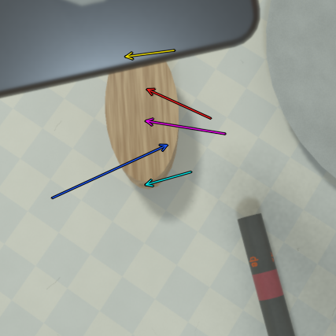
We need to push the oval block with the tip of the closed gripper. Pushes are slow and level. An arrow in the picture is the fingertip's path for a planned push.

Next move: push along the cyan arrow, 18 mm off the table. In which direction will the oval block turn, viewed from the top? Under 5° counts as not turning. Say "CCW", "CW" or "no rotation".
CW
